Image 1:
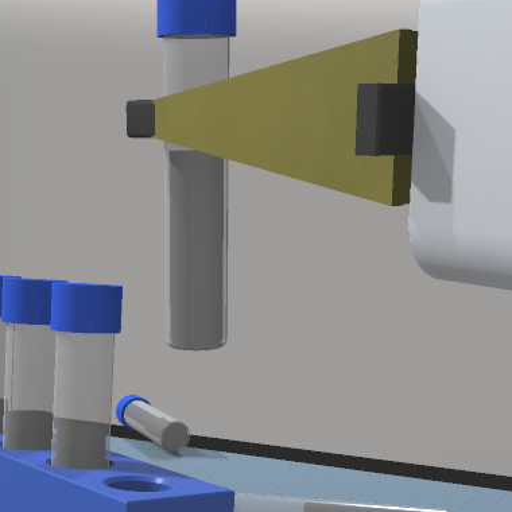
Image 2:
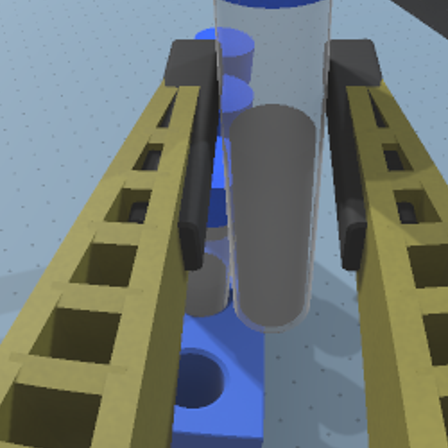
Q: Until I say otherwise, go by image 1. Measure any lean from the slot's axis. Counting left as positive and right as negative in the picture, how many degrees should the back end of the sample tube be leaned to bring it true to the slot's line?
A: -3°

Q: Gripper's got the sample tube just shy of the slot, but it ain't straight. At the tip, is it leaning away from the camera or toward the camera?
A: Away

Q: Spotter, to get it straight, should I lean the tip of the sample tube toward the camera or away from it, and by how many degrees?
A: Toward the camera, 8°

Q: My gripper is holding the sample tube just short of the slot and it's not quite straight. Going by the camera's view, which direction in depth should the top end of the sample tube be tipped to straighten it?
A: Away from the camera

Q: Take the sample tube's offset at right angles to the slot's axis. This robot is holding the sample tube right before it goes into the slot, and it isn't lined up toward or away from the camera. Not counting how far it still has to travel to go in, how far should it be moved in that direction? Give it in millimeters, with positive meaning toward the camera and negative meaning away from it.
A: +10 mm

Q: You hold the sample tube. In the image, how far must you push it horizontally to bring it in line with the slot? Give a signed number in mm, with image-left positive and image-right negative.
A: +15 mm

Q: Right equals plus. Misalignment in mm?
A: 15 mm

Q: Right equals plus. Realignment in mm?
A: -15 mm
